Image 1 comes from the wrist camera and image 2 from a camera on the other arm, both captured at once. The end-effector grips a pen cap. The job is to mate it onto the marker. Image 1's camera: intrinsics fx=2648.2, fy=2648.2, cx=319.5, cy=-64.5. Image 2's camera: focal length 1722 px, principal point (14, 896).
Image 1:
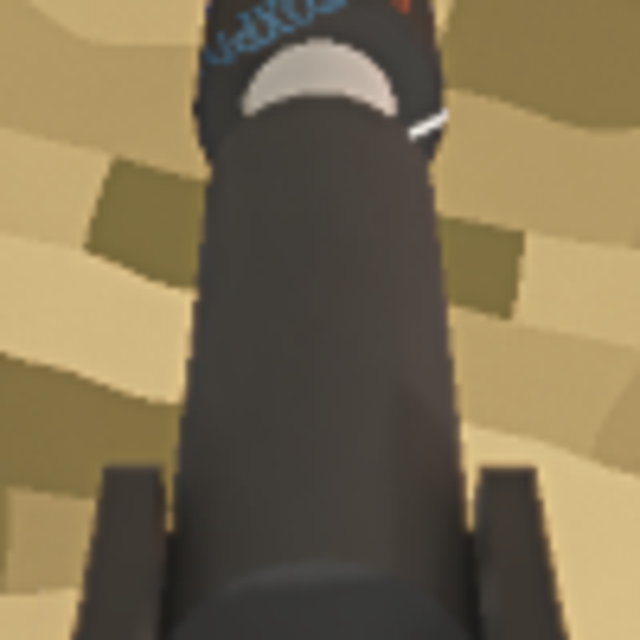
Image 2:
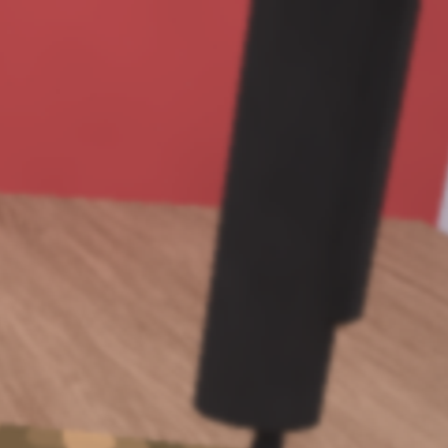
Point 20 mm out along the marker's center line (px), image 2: (303, 232)
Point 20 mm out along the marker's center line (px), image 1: (319, 360)
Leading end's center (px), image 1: (319, 198)
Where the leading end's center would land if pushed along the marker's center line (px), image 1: (319, 194)
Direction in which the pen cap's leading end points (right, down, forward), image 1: [0.00, -0.28, 0.96]
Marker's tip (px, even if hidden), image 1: (319, 223)
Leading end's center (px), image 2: (255, 415)
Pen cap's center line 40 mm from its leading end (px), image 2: (321, 12)
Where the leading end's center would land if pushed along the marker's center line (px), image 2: (254, 420)
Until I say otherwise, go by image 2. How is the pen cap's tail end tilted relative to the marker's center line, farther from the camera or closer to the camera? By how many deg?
0 deg
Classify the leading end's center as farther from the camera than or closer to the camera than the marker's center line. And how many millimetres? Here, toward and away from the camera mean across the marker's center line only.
Closer, 1 mm
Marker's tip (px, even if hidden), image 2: (271, 421)
